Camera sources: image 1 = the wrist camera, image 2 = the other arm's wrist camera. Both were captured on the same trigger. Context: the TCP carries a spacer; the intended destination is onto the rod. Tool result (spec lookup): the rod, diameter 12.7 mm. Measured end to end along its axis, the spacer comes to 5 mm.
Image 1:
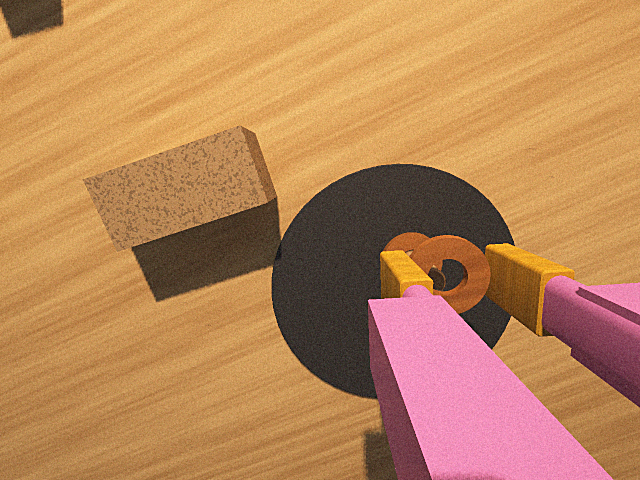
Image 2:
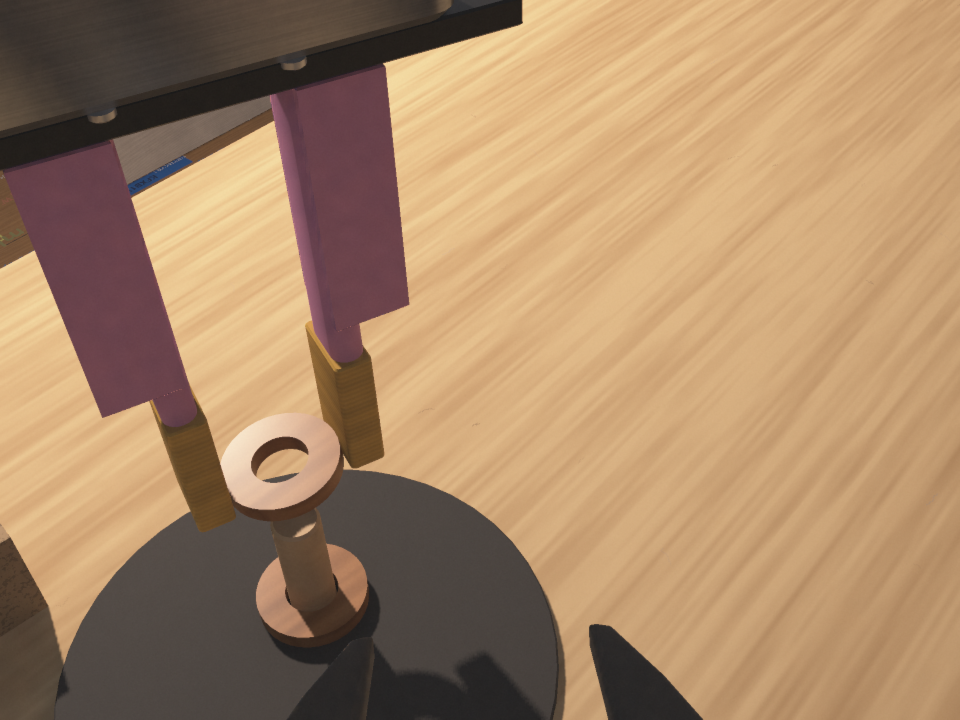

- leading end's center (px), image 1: (444, 273)
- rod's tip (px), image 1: (431, 283)
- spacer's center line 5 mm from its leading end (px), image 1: (447, 277)
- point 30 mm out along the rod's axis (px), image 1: (459, 312)
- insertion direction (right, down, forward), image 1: [0.00, -0.24, 0.97]
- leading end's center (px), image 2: (284, 471)
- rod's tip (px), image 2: (294, 519)
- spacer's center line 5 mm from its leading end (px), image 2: (279, 459)
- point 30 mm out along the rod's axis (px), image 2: (275, 439)
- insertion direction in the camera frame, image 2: [0.03, 0.73, 0.68]
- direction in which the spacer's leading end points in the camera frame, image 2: [0.12, 0.69, 0.71]
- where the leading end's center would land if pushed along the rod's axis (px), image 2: (291, 497)
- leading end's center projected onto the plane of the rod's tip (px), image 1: (435, 266)

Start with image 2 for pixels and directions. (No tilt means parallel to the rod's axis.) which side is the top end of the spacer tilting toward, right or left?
left

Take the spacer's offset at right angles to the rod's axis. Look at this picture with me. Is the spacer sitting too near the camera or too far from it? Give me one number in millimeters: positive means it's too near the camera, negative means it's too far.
-7 mm

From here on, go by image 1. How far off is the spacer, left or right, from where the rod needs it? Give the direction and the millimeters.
1 mm right

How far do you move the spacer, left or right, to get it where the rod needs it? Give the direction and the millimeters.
1 mm left

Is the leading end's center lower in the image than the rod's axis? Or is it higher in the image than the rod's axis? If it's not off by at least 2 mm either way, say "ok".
higher

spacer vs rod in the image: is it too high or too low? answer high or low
high

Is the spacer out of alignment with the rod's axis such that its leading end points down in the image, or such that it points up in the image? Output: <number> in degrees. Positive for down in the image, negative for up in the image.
-1
